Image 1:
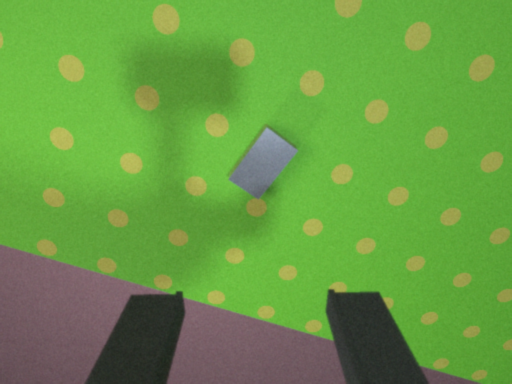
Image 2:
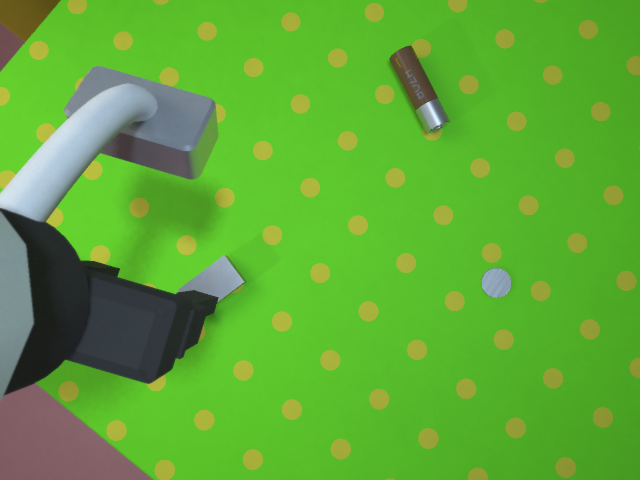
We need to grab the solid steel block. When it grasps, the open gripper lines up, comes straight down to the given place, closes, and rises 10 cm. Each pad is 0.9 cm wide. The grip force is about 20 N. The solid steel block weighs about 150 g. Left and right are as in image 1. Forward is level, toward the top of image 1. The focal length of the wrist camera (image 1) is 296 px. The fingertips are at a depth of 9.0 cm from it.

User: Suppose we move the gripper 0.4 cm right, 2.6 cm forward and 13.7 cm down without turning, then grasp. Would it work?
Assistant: No.
